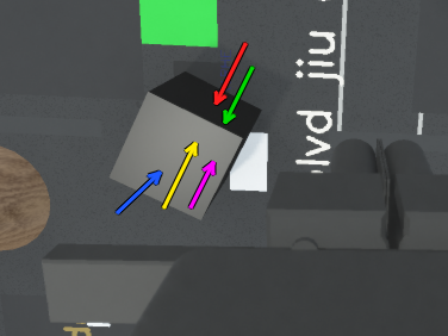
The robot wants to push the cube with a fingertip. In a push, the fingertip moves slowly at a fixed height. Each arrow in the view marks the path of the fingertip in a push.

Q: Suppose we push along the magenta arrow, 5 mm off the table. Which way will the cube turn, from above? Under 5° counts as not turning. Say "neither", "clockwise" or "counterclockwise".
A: counterclockwise

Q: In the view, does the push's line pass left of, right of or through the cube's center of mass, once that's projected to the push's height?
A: Right of it

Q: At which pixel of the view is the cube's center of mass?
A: [192, 140]

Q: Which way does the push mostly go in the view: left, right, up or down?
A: up
